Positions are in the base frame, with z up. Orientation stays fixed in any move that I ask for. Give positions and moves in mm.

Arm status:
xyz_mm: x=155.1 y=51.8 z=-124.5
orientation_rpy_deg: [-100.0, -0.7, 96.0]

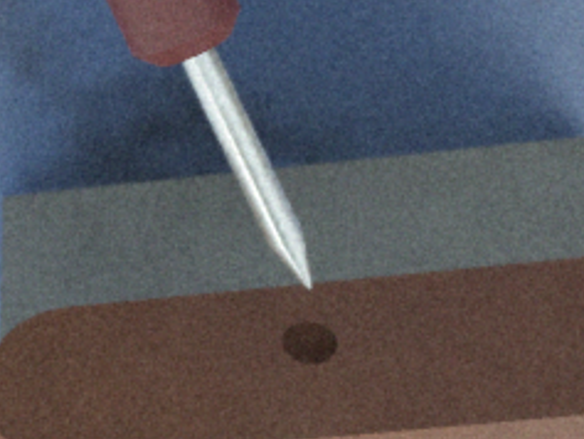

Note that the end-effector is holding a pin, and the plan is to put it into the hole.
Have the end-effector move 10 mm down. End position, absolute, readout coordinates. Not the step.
x=155.1 y=51.8 z=-134.5
